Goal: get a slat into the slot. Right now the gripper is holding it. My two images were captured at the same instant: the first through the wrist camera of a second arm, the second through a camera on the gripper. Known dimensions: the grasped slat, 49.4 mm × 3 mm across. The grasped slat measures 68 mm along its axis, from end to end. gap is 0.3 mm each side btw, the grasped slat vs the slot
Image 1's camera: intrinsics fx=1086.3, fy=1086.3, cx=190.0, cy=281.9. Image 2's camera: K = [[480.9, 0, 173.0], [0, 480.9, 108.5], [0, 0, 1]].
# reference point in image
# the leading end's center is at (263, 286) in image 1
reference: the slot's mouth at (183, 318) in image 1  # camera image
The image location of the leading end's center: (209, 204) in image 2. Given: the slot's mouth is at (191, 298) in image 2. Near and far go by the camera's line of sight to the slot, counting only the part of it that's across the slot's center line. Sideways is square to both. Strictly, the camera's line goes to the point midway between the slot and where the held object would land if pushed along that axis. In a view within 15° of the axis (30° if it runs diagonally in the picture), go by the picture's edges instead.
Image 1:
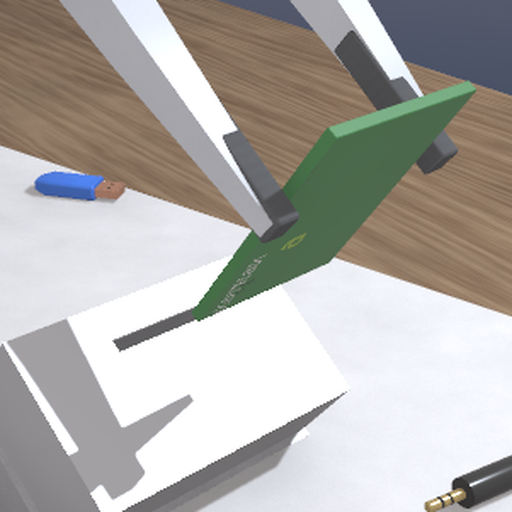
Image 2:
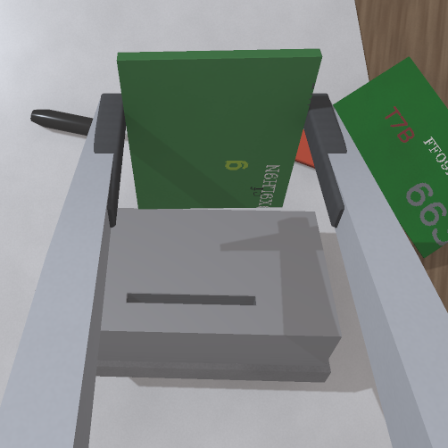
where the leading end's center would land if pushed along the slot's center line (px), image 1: (193, 363)
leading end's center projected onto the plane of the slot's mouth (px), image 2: (205, 266)
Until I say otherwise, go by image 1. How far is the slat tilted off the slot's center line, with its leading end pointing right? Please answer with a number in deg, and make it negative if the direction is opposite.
2
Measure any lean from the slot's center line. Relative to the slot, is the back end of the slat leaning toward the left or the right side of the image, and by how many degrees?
Toward the left side, 2 degrees
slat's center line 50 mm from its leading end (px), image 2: (215, 105)
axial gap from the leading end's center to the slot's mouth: 43.1 mm
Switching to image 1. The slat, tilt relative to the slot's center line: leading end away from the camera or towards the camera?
towards
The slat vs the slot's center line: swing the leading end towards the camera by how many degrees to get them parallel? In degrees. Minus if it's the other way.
-2
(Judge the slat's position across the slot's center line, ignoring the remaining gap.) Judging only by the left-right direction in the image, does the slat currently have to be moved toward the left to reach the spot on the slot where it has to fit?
Yes
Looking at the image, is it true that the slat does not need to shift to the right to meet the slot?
Yes
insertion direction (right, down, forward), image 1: [-0.41, 0.51, 0.75]
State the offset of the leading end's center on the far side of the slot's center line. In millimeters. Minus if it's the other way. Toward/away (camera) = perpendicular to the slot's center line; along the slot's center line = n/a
-10.2
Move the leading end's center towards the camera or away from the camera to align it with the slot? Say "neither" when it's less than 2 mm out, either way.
away
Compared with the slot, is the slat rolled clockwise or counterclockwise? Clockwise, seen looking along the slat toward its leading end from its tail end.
counterclockwise
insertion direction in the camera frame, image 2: [0.01, 0.72, 0.70]
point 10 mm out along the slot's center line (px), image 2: (191, 287)
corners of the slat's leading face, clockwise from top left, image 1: (190, 313), (322, 254), (329, 263), (197, 322)
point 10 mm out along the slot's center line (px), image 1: (197, 301)
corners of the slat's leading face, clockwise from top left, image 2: (138, 202), (280, 200), (282, 207), (138, 209)
